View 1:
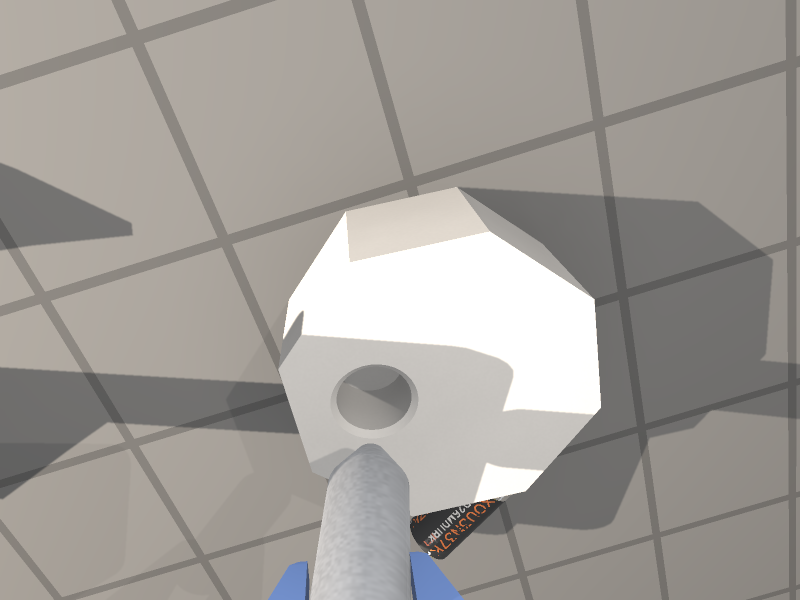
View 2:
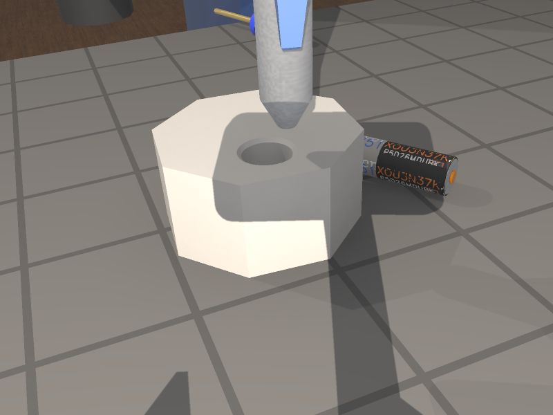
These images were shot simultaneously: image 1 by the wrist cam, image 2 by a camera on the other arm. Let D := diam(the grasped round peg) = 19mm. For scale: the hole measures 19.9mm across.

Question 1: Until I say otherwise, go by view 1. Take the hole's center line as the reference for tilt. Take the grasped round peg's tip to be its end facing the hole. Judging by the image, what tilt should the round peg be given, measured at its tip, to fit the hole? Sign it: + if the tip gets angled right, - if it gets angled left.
-6°
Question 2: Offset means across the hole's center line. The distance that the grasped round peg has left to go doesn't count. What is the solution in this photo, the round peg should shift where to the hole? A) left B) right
B
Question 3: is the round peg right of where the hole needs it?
no
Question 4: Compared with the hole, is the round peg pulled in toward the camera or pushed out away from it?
Pushed out
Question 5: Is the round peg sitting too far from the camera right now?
Yes
